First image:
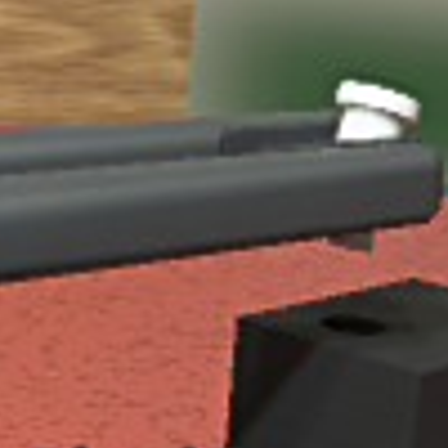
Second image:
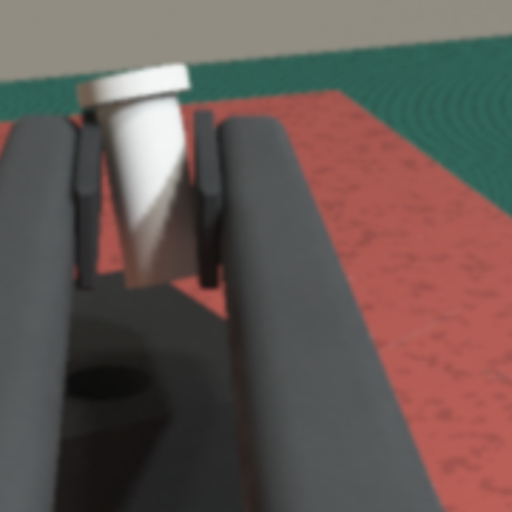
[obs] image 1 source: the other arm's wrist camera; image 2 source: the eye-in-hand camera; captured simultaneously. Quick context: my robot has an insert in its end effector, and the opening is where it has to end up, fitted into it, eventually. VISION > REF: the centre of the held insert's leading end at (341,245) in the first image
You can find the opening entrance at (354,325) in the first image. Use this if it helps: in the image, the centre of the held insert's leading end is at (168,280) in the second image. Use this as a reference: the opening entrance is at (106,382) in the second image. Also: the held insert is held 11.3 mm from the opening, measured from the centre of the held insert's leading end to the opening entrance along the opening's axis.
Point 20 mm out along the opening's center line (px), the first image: (370,161)
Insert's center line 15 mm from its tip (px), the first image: (375,118)
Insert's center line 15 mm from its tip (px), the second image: (136,106)
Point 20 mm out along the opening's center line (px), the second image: (95,164)
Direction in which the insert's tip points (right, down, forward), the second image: [0.18, 0.97, -0.15]
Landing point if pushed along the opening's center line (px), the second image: (174,407)
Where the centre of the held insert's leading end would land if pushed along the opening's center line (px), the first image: (331,341)
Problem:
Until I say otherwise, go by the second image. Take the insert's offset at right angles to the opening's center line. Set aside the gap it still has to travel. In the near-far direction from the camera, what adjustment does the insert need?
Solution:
Move it farther from the camera.
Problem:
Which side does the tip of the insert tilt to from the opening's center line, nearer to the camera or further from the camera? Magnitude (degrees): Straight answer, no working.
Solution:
Nearer, 16 deg
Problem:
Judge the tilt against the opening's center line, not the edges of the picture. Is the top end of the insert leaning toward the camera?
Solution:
No
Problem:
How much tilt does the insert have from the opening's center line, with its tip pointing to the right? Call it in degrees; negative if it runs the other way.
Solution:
8
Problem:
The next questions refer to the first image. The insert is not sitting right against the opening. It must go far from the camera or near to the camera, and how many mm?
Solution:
Far from the camera, by 8 mm.
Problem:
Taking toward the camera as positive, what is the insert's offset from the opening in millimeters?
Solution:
8 mm
